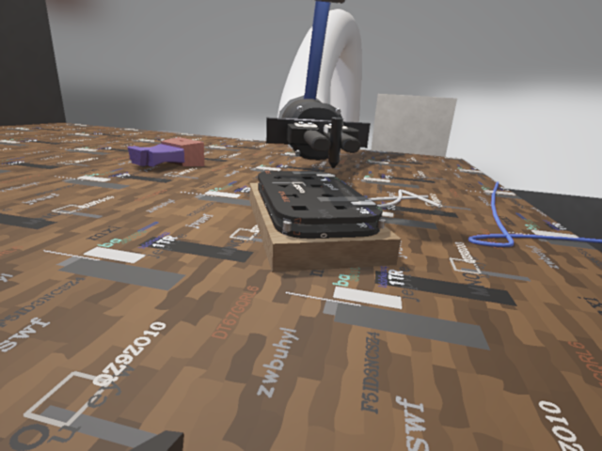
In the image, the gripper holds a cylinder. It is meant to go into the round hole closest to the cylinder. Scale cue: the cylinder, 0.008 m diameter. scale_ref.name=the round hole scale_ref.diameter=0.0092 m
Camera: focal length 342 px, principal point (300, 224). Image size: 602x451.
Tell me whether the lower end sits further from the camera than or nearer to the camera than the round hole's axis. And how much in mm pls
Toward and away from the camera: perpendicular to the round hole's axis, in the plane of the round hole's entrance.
Can't tell exactly from this view: somewhere between 10 mm nearer and 3 mm further. A closer look or another angle would help.
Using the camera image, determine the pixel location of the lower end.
(333, 168)
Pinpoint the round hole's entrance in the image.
(327, 195)
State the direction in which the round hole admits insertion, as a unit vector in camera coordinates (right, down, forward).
[-0.06, 0.94, 0.34]
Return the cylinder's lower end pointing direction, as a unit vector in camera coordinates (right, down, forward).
[-0.05, 0.92, 0.38]
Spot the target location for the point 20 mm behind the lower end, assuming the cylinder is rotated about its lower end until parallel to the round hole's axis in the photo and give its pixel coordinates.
(335, 139)
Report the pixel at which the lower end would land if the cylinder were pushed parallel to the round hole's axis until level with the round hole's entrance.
(330, 197)
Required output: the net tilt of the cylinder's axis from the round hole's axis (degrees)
2.5
